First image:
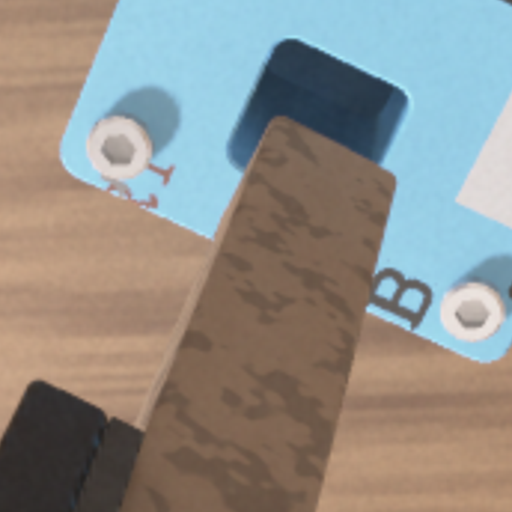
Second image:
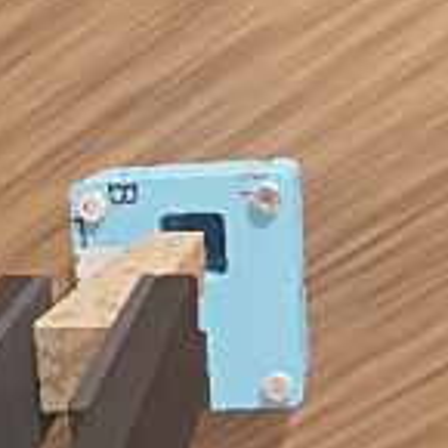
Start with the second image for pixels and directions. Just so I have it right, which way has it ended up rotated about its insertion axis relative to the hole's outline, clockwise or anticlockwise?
Clockwise

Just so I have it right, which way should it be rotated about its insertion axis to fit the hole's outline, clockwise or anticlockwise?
Anticlockwise

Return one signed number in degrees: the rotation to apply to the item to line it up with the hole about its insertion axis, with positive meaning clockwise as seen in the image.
-2

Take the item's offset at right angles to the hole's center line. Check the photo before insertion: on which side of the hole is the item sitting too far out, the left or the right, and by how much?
The left, 0.9 mm

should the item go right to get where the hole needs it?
yes

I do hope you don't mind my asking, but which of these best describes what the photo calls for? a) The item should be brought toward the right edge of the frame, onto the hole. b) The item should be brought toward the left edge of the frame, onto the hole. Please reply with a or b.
a
